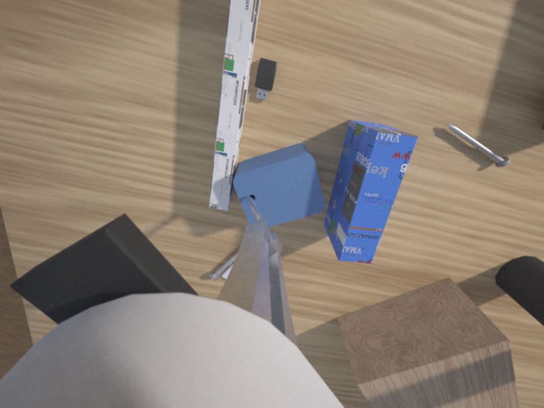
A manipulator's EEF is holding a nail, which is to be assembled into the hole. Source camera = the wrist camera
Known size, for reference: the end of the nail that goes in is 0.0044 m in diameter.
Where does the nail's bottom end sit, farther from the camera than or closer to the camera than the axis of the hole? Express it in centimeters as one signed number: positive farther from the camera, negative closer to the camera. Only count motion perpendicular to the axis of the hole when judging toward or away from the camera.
-0.1

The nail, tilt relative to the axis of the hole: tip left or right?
left

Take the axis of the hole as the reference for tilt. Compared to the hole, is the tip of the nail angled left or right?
Left.

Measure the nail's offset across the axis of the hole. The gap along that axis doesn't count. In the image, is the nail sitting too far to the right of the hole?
No

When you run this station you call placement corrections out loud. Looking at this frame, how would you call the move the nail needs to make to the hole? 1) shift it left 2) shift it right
2

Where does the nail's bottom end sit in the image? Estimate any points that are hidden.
[247, 196]

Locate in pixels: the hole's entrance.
[252, 197]

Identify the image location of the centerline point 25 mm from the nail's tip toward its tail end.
[256, 213]

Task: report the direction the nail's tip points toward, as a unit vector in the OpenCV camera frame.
[-0.30, -0.46, 0.84]

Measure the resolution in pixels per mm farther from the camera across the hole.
1.3

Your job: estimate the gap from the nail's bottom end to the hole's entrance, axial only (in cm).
0.0

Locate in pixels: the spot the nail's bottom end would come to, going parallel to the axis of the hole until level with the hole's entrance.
[247, 195]

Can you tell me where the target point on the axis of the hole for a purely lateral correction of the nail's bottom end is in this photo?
[252, 198]
